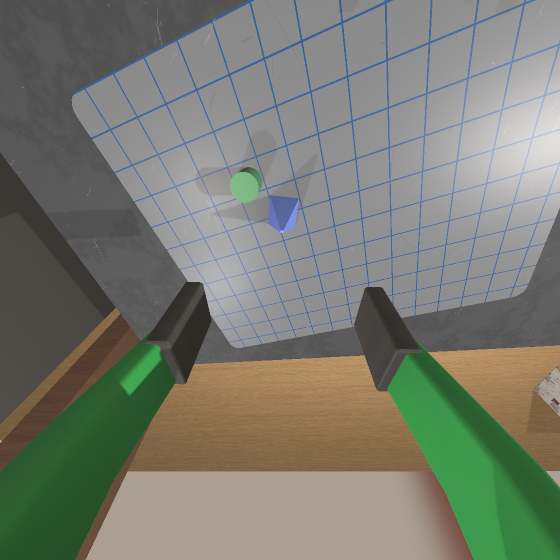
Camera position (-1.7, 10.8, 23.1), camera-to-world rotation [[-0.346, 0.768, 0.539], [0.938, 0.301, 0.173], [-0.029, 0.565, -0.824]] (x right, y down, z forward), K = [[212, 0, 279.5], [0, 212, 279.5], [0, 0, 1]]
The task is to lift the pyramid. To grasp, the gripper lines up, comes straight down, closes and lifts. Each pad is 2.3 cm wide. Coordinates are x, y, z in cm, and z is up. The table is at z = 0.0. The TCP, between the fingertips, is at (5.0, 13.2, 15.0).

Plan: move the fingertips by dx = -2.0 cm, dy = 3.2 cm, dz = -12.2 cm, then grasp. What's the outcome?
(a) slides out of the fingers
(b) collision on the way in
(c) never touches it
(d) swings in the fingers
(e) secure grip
b

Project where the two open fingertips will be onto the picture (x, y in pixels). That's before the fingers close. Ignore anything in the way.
(284, 214) and (364, 216)
